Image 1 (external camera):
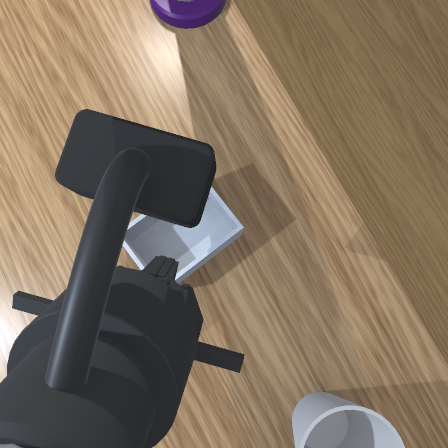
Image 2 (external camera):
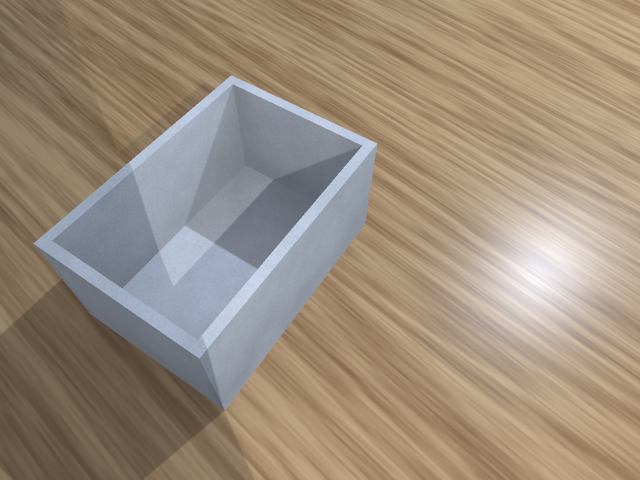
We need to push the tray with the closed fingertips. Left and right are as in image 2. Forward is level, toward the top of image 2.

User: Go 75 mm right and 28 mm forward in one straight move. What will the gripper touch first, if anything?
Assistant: Nothing
